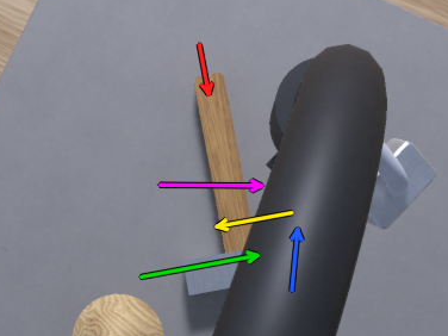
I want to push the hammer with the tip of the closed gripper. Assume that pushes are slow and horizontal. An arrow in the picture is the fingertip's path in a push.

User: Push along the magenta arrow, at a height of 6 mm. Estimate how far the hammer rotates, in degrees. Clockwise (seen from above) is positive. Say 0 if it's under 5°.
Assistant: 36
